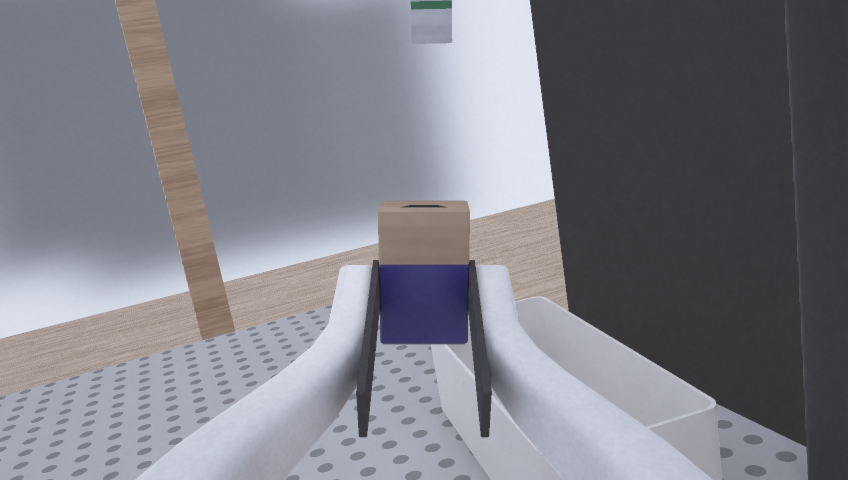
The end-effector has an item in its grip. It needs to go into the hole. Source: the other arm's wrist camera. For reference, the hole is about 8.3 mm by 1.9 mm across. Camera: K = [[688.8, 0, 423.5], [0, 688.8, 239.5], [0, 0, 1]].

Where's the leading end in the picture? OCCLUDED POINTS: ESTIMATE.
(431, 43)

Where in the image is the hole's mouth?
(424, 206)

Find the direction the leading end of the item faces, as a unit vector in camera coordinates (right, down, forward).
[0.02, 0.96, 0.27]

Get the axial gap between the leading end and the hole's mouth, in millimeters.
27

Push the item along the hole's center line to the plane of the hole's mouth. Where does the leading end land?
(431, 206)

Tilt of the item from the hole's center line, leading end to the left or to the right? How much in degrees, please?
1 deg right
